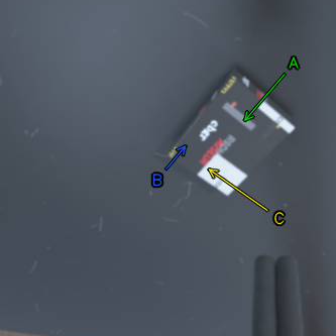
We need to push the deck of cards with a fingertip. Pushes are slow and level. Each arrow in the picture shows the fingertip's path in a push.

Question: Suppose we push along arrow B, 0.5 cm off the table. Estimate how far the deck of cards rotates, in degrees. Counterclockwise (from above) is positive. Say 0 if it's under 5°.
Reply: -9
